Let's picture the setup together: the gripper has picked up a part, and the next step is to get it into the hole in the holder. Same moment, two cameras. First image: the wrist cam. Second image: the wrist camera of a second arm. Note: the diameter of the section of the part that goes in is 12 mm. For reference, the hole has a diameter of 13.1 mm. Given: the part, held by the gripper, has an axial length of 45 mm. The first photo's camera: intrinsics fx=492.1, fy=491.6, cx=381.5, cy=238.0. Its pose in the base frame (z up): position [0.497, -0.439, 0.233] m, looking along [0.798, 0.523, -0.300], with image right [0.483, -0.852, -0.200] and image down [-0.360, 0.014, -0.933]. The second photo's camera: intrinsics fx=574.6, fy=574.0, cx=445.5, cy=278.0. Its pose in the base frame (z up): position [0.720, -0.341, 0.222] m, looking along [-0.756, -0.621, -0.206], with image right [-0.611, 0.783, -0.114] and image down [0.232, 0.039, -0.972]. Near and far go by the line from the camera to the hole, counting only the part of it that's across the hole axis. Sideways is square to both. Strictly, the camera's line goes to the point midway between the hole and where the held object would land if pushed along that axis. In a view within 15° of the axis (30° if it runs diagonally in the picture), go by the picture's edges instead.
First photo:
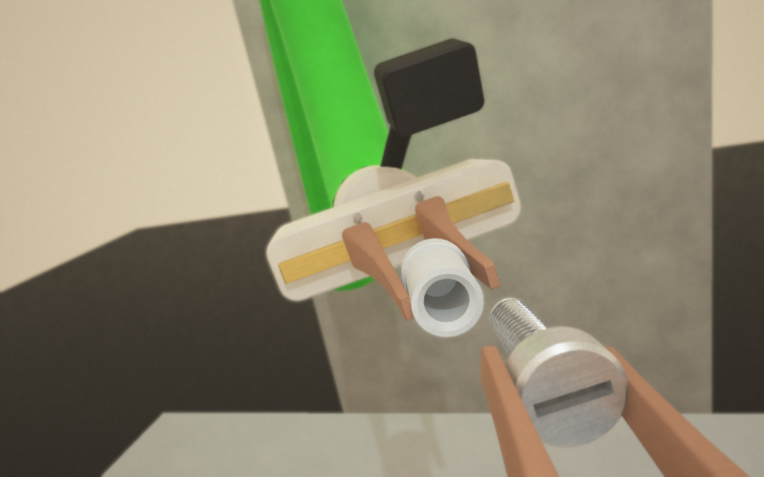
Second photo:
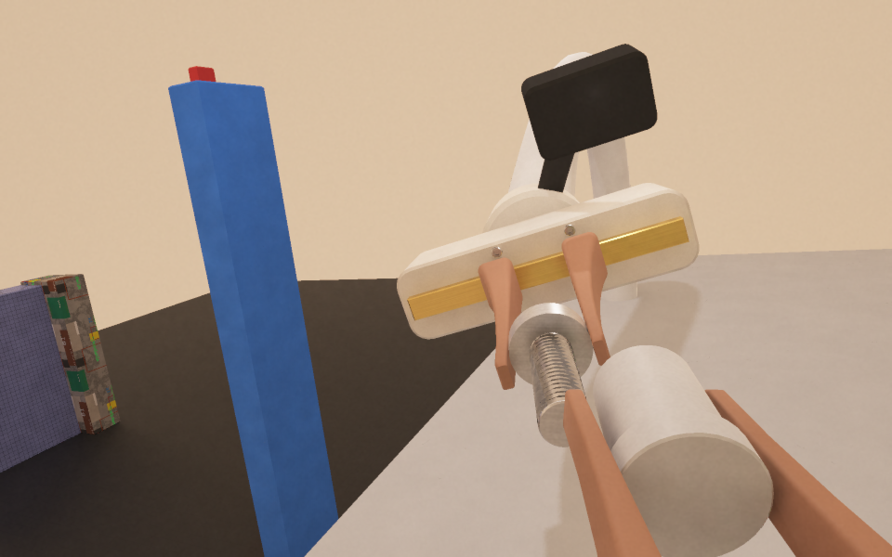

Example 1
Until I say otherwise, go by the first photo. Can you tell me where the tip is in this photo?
(509, 316)

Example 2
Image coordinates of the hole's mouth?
(447, 303)

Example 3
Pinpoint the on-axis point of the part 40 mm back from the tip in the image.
(563, 386)

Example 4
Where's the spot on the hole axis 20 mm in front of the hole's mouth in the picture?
(459, 330)

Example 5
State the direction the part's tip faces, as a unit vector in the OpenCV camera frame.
[-0.03, -0.20, 0.98]

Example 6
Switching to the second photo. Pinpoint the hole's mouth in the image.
(643, 390)

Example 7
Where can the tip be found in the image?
(565, 425)

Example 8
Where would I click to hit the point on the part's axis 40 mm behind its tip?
(549, 345)

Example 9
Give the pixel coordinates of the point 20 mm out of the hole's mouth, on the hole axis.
(625, 348)

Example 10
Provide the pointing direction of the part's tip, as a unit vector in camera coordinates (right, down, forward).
[-0.09, 0.32, -0.94]

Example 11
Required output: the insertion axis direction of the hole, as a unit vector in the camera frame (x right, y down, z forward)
[-0.10, 0.32, -0.94]

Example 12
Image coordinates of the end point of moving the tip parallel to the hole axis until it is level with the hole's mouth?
(565, 425)

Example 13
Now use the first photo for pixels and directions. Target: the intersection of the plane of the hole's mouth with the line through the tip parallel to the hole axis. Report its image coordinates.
(508, 316)

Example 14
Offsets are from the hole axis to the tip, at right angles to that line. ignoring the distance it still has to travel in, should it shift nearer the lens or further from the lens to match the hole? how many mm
nearer the lens, 12.4 mm

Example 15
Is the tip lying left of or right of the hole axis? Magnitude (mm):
Right, 13.0 mm

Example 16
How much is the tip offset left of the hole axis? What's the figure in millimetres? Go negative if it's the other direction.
-13.0

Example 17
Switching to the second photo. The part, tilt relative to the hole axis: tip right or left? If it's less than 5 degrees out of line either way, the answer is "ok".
ok
